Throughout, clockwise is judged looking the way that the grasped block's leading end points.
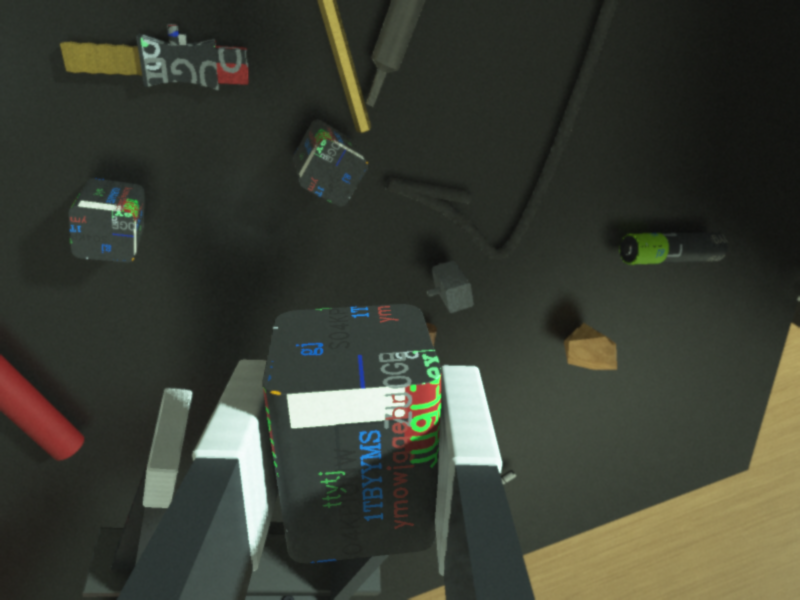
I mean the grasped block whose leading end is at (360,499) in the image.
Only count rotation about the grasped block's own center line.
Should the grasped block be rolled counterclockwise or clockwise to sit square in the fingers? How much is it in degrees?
6 deg clockwise
